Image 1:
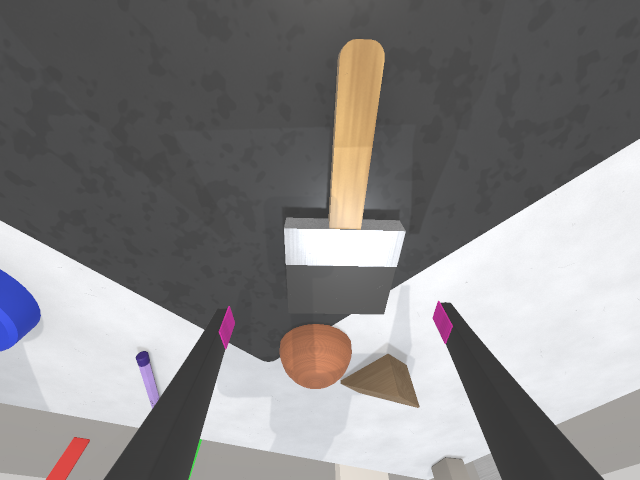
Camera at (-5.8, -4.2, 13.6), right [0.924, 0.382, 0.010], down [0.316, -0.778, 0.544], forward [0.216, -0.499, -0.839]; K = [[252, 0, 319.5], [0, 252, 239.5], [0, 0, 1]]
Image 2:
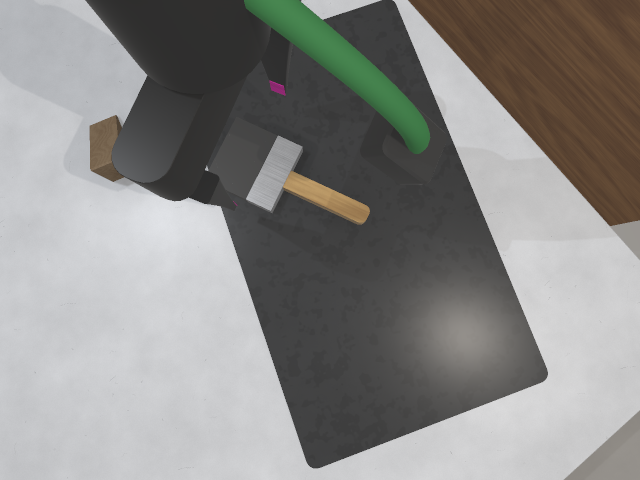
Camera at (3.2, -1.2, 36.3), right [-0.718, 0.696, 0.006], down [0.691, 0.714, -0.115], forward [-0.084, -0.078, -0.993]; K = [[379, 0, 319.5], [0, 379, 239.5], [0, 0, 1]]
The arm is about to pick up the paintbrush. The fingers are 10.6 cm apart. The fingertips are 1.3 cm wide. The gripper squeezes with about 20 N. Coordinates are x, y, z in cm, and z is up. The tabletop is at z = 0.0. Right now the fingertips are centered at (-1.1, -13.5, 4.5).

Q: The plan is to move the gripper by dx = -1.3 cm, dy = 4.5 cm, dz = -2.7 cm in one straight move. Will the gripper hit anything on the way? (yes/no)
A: no

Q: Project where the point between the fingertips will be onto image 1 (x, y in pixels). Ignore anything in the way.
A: (343, 209)

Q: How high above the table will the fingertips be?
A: 1.8 cm
